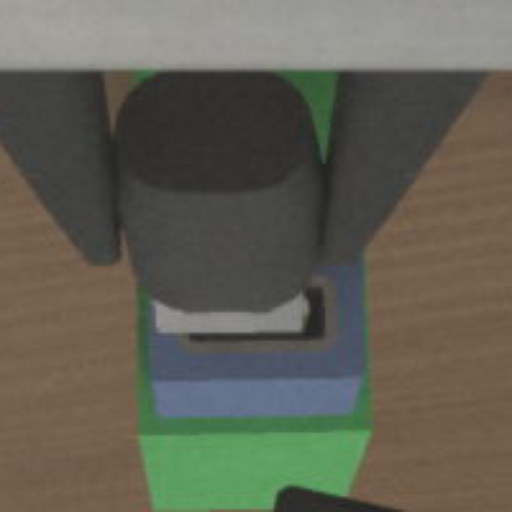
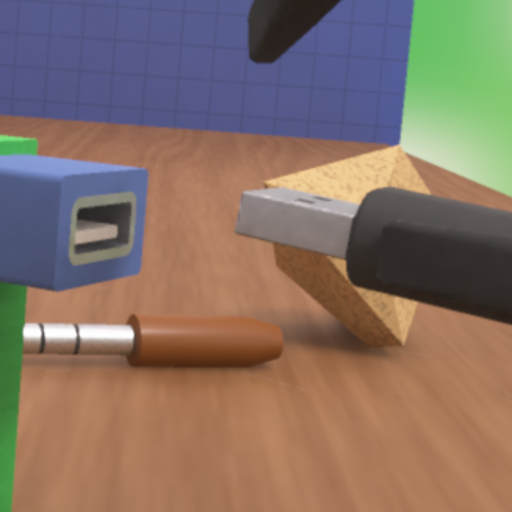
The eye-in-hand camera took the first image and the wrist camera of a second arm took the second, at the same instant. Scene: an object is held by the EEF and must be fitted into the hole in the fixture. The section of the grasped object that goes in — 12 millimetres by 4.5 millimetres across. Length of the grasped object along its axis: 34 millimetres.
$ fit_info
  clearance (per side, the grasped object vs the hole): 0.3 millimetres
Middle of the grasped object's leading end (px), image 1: (230, 307)
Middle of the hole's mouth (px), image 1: (256, 314)
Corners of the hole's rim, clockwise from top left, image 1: (187, 289), (323, 286), (325, 339), (188, 342)
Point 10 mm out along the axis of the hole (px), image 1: (258, 284)
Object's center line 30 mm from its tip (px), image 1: (215, 152)
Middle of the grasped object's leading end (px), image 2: (258, 209)
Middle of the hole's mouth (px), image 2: (103, 227)
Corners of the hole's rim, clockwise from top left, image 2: (76, 208), (131, 201), (128, 245), (73, 255)
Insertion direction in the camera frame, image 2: [-0.85, -0.12, 0.52]
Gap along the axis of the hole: 16.9 mm
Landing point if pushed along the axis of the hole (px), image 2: (117, 191)
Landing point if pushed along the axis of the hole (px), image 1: (229, 355)
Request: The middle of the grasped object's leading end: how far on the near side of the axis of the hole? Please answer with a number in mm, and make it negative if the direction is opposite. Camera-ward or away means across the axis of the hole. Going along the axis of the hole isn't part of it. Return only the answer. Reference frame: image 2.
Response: -2.1
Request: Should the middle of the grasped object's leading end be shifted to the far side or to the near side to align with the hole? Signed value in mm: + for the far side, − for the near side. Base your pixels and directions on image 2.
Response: -2.1
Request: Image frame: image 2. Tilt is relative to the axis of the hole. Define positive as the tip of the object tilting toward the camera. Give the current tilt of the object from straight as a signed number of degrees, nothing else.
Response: 3
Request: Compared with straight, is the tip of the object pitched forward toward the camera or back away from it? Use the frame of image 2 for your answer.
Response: The tip is pitched forward toward the camera.
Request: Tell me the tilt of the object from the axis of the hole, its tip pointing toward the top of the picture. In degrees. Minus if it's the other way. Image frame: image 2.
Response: 5
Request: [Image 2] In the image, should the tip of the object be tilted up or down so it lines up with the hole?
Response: down
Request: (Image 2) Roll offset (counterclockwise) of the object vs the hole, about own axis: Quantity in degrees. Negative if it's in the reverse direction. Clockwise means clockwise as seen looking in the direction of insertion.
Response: -1
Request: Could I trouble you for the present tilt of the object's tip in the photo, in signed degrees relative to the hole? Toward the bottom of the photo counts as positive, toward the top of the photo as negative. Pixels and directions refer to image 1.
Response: +5°
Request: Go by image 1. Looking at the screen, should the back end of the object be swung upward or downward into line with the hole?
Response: downward
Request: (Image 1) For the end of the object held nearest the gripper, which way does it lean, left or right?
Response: left
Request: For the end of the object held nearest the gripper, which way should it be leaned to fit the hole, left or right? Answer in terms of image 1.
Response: right
